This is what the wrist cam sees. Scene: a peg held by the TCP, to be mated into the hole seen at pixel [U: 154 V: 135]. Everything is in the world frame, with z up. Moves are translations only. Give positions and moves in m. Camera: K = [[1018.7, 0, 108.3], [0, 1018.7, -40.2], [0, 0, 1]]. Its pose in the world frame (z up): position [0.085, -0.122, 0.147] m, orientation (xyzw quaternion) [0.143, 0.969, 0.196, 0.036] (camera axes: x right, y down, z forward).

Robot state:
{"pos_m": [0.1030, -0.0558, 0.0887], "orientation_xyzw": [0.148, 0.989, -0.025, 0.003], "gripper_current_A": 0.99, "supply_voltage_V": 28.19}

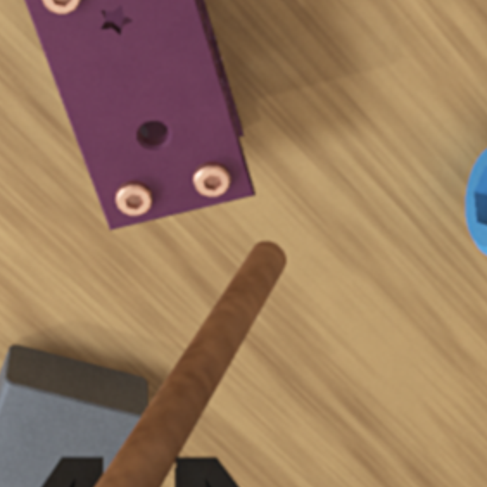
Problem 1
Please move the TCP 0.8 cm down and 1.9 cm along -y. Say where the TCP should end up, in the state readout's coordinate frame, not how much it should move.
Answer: [0.1030, -0.0748, 0.0807]

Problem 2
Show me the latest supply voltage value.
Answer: 28.19 V
